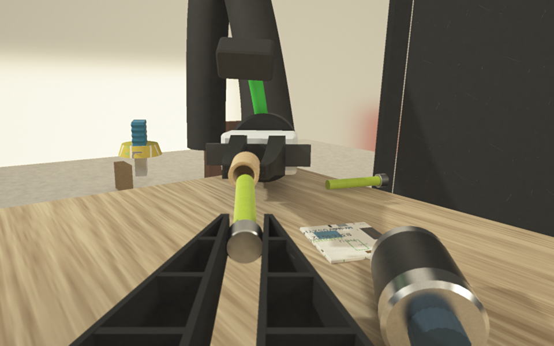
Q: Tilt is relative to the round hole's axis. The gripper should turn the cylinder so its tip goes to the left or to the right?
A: So the tip goes to the right.
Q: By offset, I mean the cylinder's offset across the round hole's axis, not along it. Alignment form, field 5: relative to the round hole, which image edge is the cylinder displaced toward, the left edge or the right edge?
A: Right edge
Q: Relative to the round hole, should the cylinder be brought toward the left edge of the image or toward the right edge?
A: It should be brought toward the left edge.
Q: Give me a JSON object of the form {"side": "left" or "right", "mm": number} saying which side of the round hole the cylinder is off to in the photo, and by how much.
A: {"side": "right", "mm": 2}
